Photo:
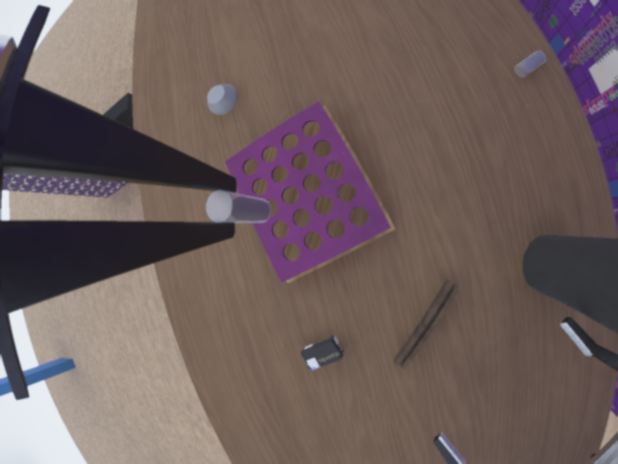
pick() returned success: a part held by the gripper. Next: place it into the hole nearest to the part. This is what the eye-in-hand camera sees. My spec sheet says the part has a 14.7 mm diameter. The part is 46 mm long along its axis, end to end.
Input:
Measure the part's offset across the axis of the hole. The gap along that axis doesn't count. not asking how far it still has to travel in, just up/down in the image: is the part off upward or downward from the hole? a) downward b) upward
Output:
b
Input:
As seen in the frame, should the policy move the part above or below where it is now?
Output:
Below
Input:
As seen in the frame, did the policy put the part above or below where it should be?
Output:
Above
